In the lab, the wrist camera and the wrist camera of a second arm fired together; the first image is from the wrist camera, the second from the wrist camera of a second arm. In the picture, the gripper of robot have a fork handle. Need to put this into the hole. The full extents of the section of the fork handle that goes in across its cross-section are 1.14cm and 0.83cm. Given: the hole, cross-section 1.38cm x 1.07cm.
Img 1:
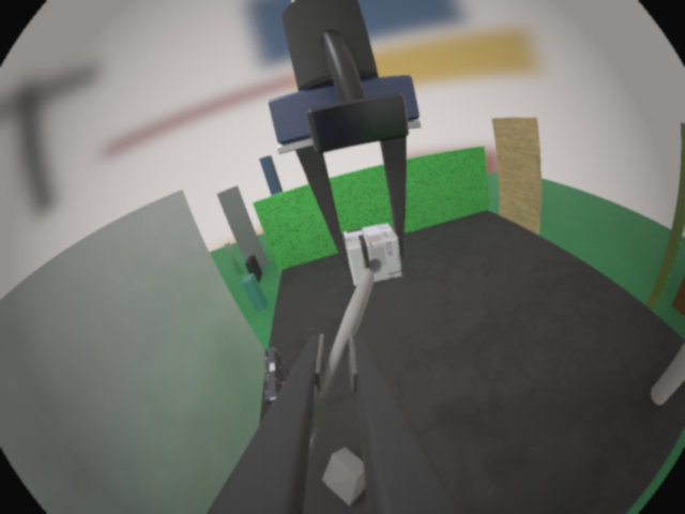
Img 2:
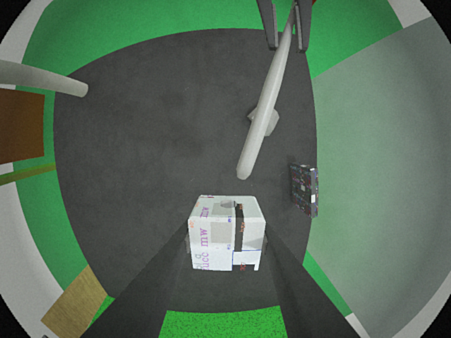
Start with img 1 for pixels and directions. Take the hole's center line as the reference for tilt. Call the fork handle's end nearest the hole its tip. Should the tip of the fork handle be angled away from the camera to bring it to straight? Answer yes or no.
no
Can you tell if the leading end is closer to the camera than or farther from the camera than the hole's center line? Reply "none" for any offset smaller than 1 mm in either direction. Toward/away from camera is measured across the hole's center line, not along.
closer
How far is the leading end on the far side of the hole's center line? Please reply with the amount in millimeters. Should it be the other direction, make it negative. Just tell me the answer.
-5.3
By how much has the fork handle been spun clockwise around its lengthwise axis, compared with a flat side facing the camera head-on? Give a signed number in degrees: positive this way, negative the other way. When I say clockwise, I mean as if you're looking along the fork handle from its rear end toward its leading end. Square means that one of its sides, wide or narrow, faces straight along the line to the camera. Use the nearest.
-25
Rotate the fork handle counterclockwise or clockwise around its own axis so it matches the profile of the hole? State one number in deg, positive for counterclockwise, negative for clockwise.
2
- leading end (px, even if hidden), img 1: (369, 274)
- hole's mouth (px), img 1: (375, 266)
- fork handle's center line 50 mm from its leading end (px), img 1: (355, 311)
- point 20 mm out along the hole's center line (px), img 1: (379, 278)
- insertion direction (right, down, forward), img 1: [-0.04, -0.42, 0.91]
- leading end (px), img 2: (241, 177)
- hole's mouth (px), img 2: (228, 203)
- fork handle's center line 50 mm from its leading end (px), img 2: (269, 94)
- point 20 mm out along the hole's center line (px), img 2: (229, 173)
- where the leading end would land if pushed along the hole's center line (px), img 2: (239, 206)
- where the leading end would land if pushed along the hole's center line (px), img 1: (366, 263)
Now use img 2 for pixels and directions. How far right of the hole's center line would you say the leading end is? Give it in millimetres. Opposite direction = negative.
7.3
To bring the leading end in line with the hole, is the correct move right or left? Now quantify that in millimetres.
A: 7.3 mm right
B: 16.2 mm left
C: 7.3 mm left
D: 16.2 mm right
C
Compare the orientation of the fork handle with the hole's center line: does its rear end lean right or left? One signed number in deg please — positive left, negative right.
-16
